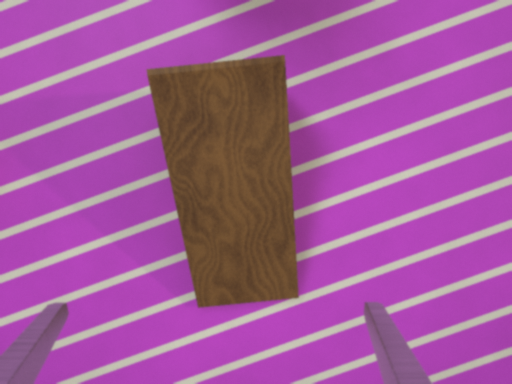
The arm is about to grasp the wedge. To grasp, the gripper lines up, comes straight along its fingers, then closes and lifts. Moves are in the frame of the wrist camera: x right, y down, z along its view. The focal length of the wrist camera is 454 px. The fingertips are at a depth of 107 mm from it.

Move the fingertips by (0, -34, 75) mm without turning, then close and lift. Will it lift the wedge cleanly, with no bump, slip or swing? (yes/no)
yes

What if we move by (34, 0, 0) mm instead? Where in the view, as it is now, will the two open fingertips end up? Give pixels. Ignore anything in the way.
(211, 308) and (507, 307)
